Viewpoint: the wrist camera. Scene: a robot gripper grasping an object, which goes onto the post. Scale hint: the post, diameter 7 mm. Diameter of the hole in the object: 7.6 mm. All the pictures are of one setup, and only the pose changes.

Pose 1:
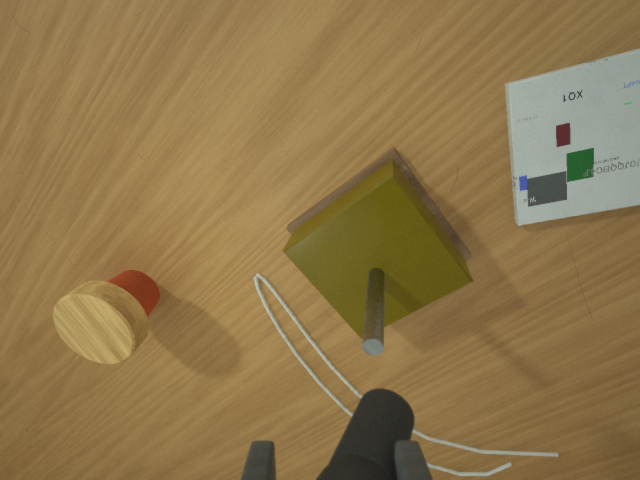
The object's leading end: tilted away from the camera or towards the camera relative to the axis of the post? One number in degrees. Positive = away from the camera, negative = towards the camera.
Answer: 14
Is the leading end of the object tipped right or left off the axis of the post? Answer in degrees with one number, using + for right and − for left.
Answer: 13
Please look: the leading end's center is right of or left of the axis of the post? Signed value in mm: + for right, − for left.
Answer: 4
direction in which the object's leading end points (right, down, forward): [0.39, -0.19, 0.90]

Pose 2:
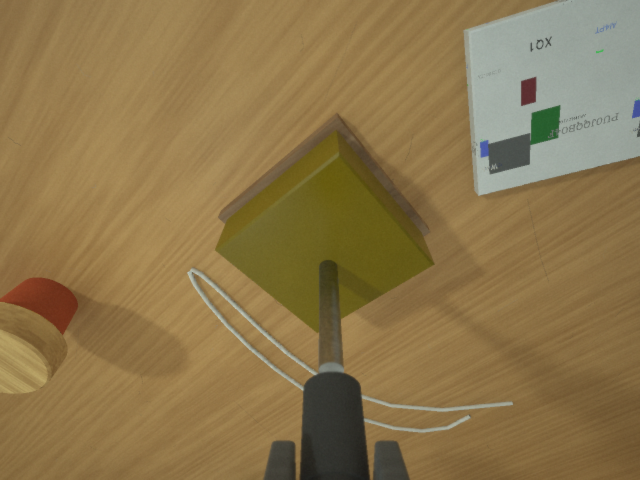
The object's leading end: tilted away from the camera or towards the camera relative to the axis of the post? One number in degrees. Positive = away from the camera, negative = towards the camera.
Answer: 0
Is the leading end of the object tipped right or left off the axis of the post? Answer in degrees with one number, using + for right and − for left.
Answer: 0
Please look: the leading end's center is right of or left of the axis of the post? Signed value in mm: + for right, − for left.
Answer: 0
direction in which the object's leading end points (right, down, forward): [0.00, -0.56, 0.83]

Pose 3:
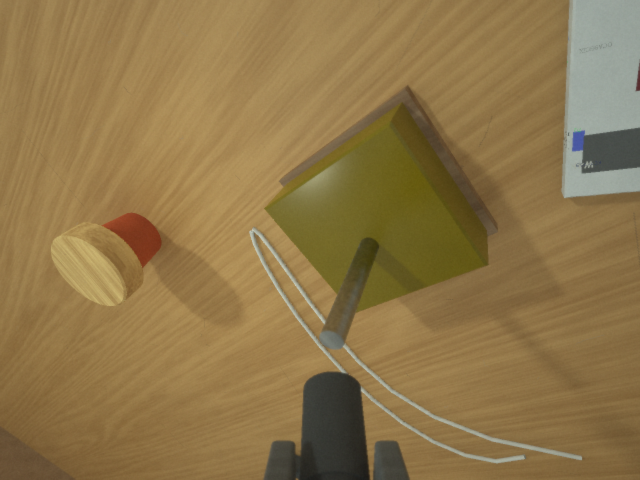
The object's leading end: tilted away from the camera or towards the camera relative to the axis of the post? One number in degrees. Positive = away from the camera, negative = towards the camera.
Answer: 5
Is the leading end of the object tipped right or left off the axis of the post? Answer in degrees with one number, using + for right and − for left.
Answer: -18
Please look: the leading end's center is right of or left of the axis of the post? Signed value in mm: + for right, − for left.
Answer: 4
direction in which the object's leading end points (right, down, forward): [0.00, -0.56, 0.83]

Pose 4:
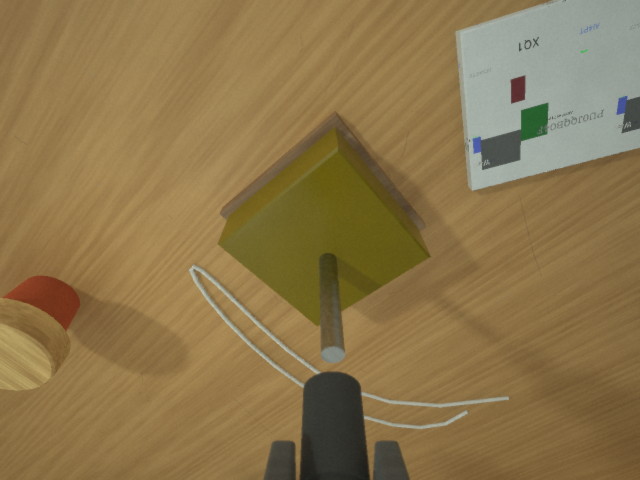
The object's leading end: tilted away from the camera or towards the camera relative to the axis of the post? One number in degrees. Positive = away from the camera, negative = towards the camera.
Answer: -1
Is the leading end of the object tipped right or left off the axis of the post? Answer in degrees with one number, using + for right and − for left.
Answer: 1
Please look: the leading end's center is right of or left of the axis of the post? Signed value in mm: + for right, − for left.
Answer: -1
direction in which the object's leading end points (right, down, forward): [0.00, -0.56, 0.83]

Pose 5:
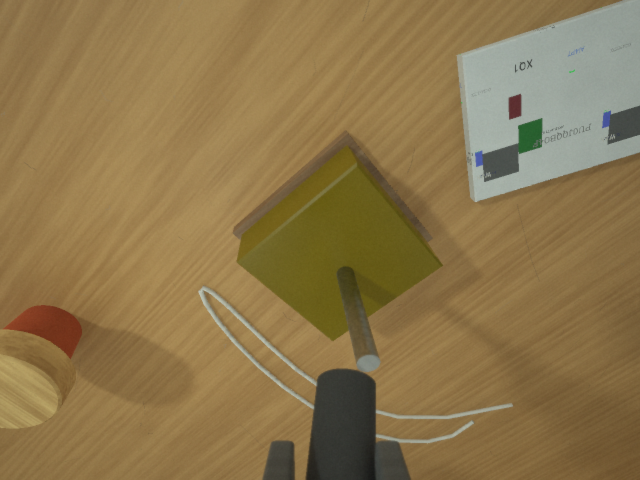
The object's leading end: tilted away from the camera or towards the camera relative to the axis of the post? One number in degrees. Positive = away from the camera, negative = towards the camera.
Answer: -12
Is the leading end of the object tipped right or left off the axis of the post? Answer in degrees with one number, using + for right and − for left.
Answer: 14
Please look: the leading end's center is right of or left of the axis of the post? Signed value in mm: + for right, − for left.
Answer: -7
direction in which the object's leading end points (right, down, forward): [0.11, -0.69, 0.72]

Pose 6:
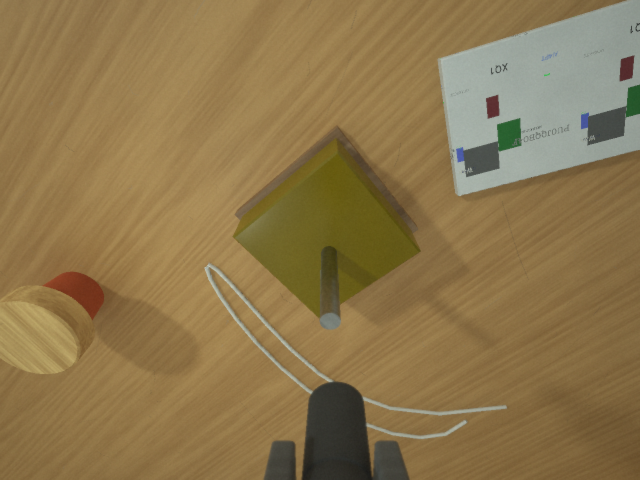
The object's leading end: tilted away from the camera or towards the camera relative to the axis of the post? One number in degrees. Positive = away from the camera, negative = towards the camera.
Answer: 10
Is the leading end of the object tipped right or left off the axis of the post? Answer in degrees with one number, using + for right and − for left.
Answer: 1
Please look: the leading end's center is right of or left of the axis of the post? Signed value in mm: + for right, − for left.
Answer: 1
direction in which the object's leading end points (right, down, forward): [0.03, -0.29, 0.96]

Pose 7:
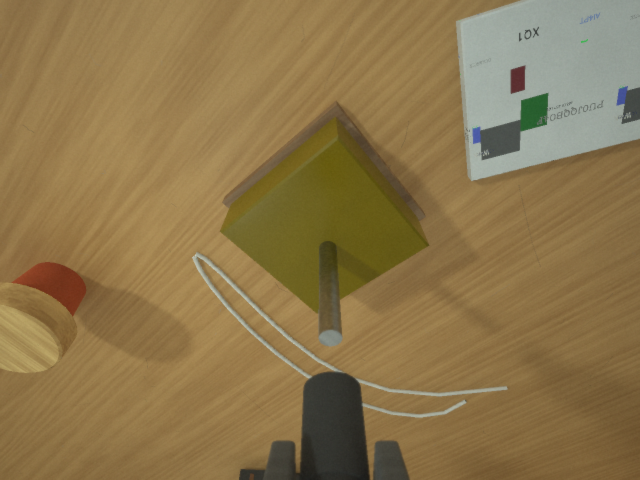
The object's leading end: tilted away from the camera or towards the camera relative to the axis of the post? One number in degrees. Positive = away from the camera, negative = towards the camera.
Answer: 0
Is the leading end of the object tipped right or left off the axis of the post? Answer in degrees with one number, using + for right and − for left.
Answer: 0
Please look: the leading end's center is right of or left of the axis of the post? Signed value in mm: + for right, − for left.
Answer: 0
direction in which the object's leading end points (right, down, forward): [0.00, -0.56, 0.83]

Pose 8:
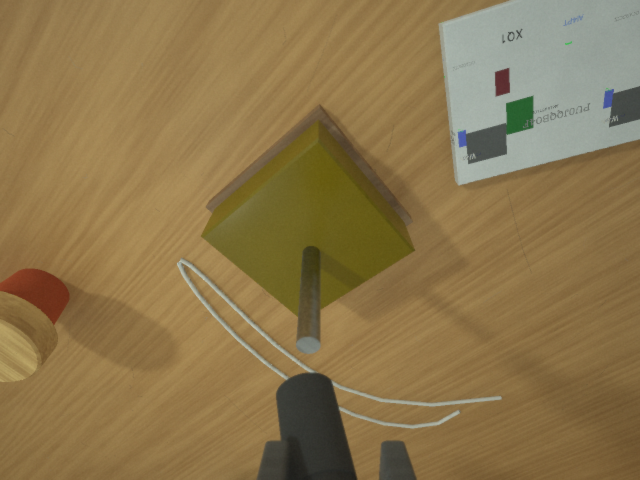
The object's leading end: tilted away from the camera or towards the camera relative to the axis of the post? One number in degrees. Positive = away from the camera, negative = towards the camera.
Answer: 0
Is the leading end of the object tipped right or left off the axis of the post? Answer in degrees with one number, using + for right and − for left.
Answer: -11
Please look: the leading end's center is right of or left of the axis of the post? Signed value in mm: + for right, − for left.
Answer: -1
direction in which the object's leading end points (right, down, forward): [-0.20, -0.54, 0.82]
